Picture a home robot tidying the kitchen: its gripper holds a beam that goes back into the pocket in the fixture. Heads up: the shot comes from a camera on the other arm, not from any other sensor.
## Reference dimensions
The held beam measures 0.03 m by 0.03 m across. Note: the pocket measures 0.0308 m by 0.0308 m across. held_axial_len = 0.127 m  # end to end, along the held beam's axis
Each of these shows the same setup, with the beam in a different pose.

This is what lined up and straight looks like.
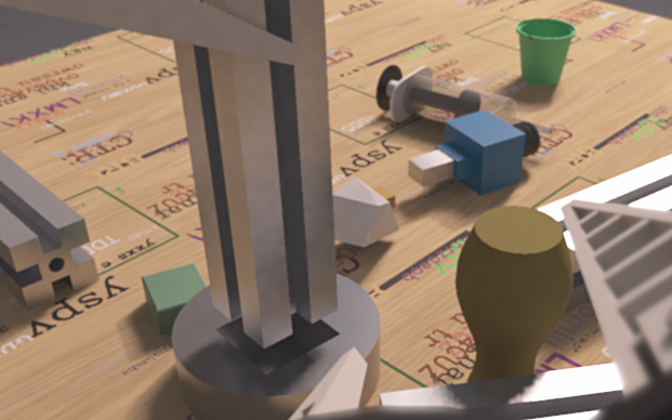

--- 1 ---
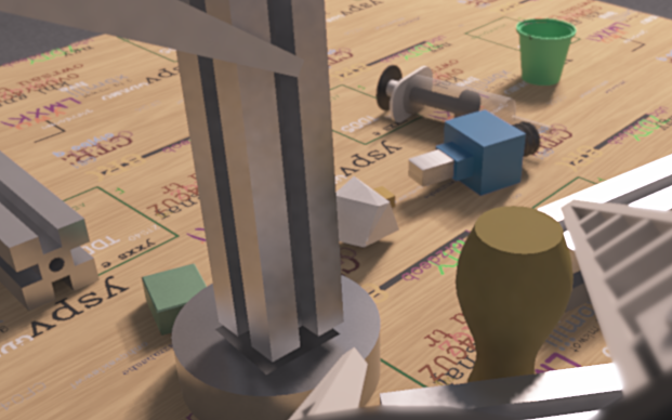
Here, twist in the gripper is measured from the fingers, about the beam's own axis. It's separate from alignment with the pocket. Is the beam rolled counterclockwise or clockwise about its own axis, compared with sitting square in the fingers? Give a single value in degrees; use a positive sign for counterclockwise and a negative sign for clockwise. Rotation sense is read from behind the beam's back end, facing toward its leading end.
2.0

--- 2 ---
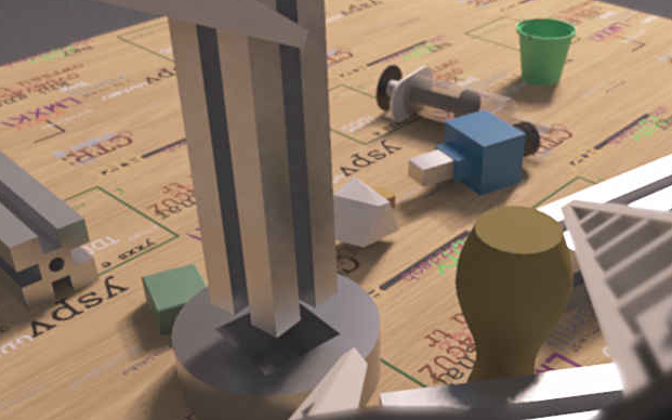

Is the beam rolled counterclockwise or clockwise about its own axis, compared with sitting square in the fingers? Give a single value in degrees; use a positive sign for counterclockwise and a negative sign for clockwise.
0.0

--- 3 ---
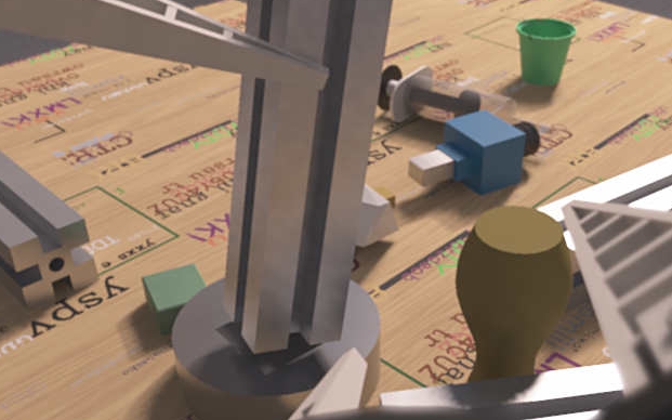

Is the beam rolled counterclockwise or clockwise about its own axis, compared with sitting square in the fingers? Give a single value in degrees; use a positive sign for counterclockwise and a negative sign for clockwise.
21.6
